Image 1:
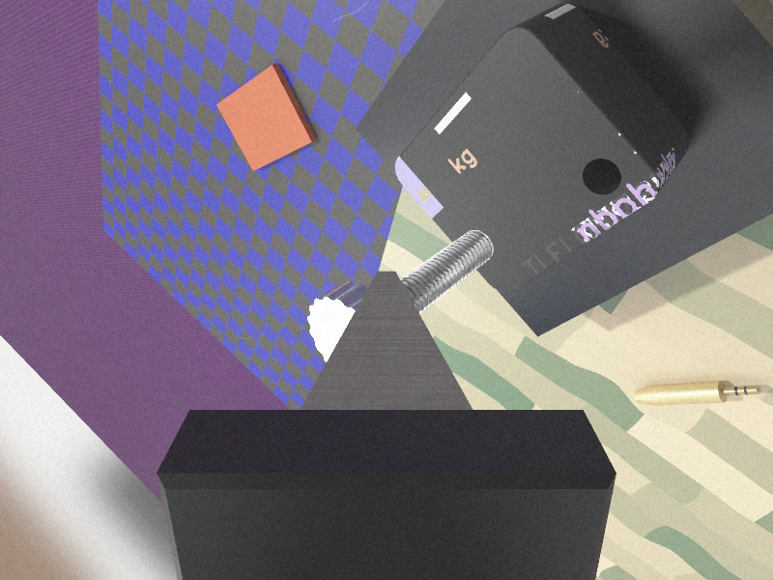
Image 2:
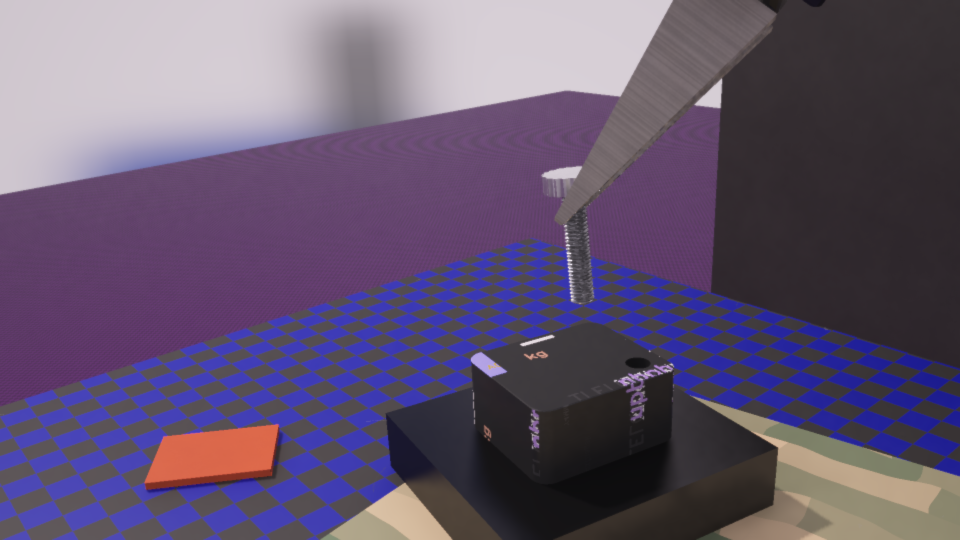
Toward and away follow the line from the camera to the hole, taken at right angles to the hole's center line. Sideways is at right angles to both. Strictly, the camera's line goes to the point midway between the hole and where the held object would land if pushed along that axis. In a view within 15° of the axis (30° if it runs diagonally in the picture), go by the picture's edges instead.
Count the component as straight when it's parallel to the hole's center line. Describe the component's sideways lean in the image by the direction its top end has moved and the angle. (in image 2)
Left, 5°
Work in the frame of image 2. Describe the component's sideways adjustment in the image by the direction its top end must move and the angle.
Right, 5°
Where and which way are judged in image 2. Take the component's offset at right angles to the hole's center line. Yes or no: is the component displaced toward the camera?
Yes
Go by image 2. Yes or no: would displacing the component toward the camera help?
No
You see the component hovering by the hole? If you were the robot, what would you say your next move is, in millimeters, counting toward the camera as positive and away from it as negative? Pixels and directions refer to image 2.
-7.2 mm
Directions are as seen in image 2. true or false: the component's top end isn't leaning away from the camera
false
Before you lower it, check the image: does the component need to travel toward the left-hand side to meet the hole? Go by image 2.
No
